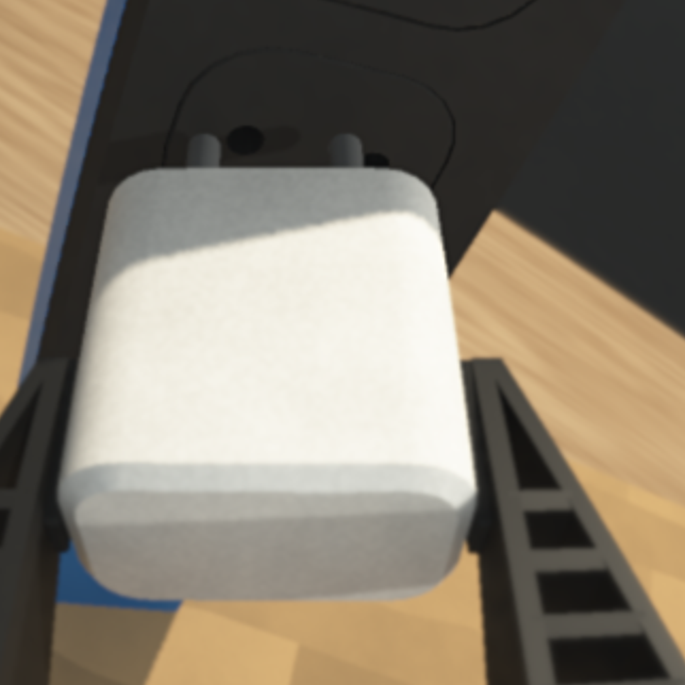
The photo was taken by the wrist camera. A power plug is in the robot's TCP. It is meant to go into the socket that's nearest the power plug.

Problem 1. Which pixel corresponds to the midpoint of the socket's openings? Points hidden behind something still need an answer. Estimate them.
(309, 153)
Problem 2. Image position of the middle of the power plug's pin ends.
(274, 144)
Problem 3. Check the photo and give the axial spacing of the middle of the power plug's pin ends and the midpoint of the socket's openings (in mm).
2.7 mm
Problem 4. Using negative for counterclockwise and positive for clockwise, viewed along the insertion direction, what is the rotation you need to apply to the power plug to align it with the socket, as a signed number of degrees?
+19°
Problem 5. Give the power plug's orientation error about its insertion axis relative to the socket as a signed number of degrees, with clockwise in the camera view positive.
-19°
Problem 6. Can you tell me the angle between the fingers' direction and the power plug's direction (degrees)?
0°
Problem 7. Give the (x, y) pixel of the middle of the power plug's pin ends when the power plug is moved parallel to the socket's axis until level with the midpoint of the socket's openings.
(273, 131)
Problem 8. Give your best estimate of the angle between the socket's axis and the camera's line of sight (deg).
40°
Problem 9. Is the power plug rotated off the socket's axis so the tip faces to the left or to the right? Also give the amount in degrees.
right, 5°
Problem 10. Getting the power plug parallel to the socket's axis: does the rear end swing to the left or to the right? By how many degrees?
right, 5°
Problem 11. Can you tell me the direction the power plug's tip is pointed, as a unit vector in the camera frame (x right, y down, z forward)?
[0.01, -0.77, 0.63]
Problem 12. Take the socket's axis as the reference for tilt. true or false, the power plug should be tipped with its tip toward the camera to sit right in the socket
true
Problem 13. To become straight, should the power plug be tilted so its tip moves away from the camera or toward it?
It should be tilted so its tip moves toward the camera.
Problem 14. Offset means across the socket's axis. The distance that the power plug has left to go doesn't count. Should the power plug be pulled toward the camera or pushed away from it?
pushed
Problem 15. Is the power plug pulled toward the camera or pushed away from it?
pulled
